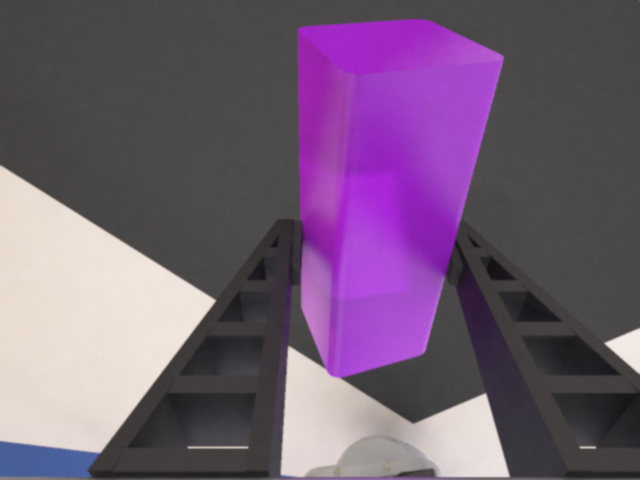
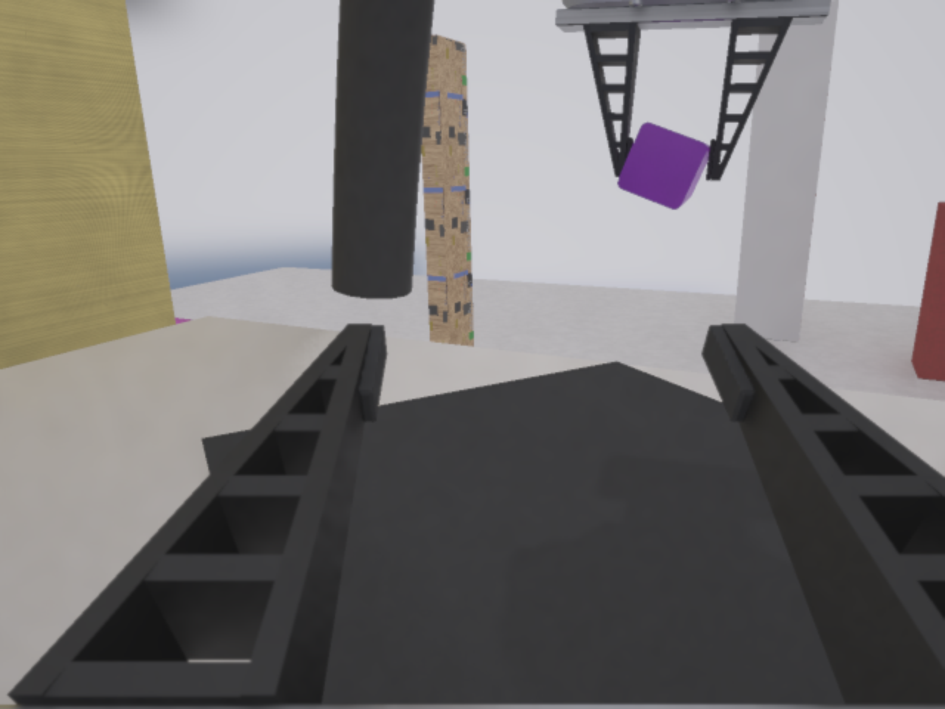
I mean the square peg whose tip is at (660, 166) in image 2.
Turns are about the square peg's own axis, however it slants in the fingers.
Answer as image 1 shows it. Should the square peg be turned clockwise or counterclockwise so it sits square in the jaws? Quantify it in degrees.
clockwise, 18°
